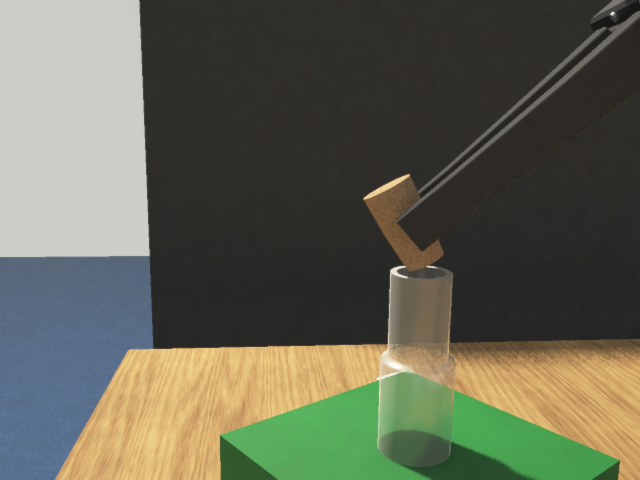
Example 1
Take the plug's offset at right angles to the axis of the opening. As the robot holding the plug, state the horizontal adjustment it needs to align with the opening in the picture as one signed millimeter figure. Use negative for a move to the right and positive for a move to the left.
+2 mm
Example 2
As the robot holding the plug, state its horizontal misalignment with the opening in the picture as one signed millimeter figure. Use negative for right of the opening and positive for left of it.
-2 mm
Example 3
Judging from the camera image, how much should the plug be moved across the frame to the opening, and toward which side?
2 mm toward the left
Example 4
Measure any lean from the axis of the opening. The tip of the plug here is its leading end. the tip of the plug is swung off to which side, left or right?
right
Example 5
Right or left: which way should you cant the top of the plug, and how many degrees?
Right, 29 degrees
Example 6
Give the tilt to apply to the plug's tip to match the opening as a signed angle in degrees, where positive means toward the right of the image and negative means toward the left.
-29°
